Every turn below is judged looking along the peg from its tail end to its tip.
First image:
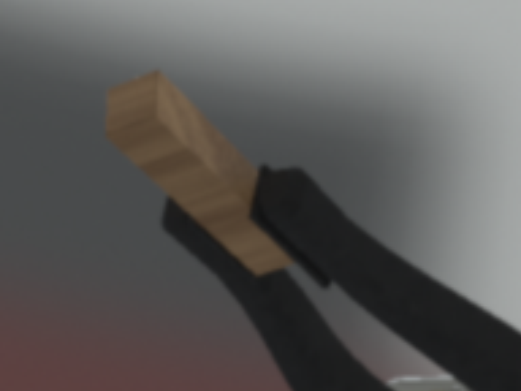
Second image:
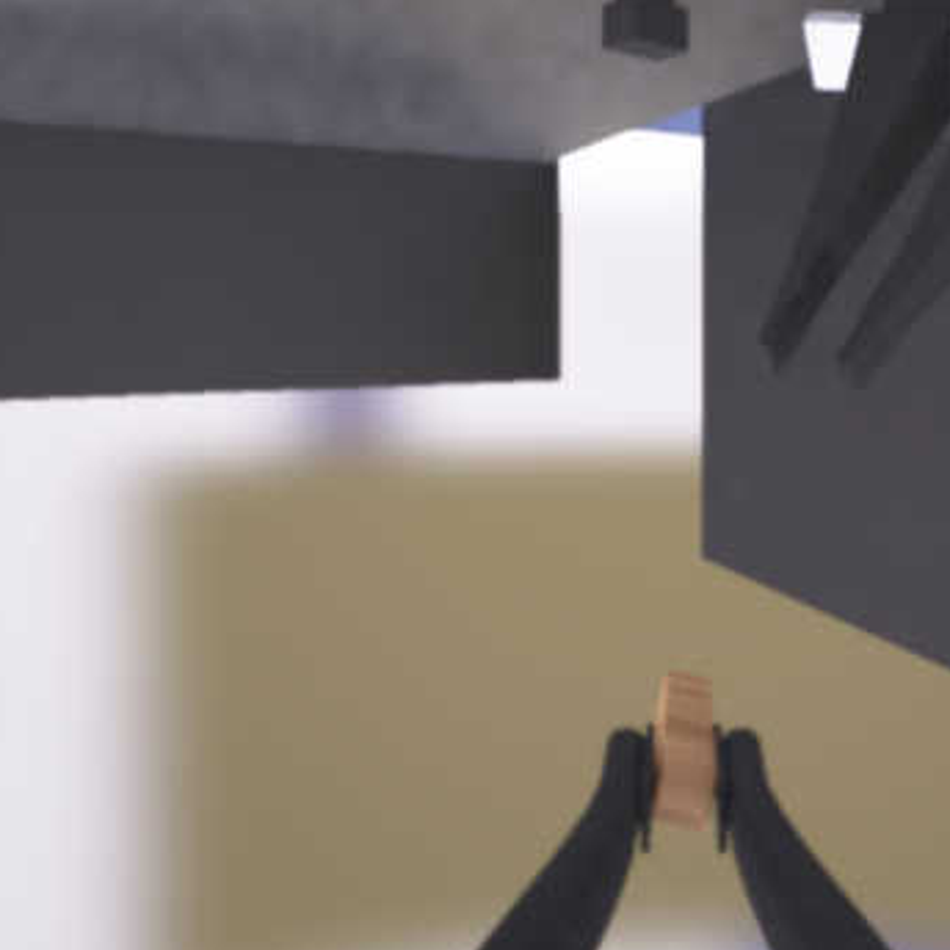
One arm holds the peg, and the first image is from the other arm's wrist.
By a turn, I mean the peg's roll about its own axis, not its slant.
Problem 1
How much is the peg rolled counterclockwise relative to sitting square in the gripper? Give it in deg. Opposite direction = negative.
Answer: -14

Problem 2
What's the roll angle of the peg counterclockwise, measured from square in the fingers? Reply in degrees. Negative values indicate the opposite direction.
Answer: -14
